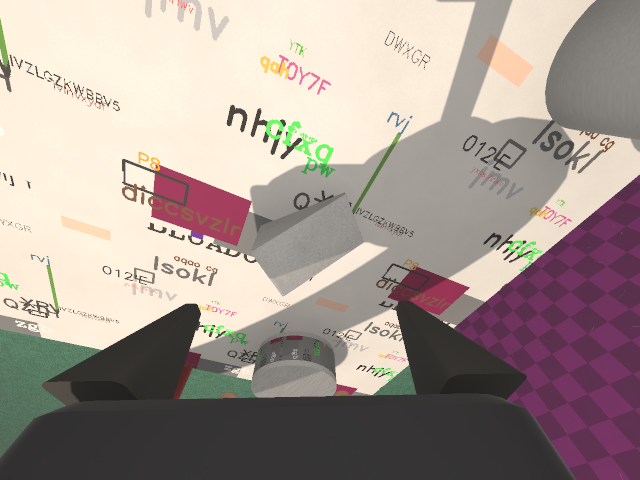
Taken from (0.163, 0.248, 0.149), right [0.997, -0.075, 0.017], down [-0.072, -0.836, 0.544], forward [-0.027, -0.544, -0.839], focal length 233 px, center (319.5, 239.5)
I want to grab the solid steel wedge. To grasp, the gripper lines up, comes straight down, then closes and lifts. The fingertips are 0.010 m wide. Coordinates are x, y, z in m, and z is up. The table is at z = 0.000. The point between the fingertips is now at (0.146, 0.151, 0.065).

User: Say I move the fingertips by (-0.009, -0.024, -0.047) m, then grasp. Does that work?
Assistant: No.

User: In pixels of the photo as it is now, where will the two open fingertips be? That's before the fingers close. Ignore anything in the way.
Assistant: (225, 282) and (364, 280)

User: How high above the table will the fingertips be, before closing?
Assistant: 0.018 m

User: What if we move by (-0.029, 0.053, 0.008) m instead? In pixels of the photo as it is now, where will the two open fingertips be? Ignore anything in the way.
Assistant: (65, 235) and (341, 232)

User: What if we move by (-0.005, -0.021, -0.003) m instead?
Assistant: (205, 330) and (383, 327)

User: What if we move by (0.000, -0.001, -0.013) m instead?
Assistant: (208, 292) and (390, 289)

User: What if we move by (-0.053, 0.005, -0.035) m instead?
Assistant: (139, 266) and (301, 264)

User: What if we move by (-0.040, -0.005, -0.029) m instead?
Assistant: (161, 282) and (322, 280)

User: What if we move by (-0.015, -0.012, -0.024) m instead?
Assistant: (198, 293) and (361, 290)

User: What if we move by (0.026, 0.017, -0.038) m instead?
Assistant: (256, 239) and (424, 238)

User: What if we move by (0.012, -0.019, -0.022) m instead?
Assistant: (242, 301) and (402, 298)
